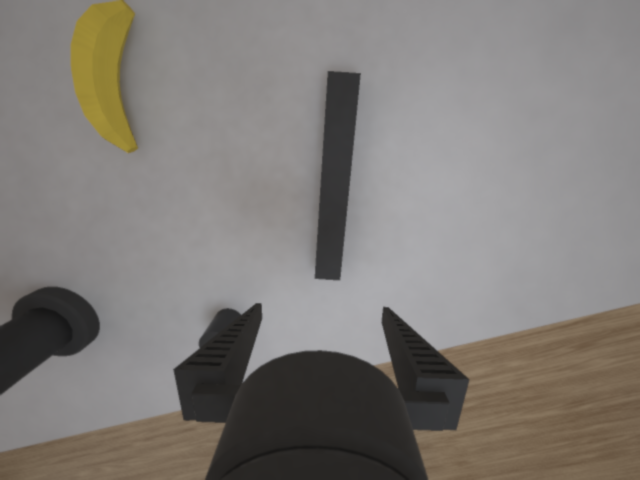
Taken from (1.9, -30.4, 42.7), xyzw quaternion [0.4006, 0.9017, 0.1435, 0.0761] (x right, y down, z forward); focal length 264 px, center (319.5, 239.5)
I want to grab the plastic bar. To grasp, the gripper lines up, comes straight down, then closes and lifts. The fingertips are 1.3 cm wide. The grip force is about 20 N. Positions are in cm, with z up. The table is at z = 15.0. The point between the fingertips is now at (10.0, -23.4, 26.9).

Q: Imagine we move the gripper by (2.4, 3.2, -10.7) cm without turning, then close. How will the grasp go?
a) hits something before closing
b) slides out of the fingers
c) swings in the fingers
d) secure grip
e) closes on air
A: e
